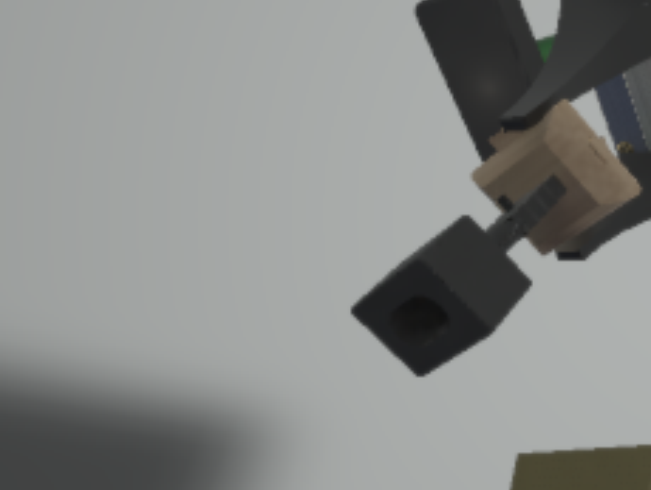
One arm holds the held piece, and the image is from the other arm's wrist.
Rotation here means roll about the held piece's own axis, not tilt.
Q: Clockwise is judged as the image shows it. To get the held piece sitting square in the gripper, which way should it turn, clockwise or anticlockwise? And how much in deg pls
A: Clockwise, 24°
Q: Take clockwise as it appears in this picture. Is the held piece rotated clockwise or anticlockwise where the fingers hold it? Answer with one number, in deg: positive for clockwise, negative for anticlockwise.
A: -24
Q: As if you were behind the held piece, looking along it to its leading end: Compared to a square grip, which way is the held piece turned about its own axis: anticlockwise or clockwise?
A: Clockwise
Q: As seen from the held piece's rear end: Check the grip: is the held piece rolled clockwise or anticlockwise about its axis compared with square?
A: Clockwise
